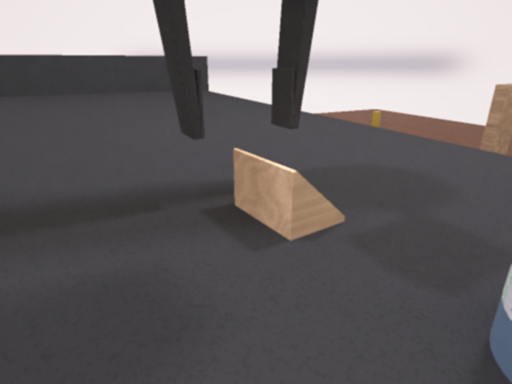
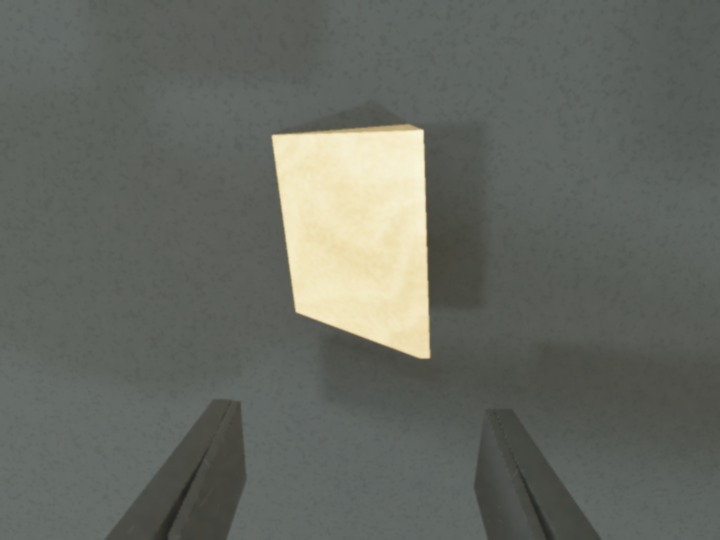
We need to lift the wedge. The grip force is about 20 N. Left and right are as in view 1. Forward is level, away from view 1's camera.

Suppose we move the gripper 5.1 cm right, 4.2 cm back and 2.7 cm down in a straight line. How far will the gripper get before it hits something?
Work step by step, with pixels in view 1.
Path of the gripper's tip: (241, 130) to (333, 195)
Height above the table: 3.9 cm to 1.2 cm
After 3.7 cm, a finger hits the wedge at (234, 163).
Answer: About 3.7 cm
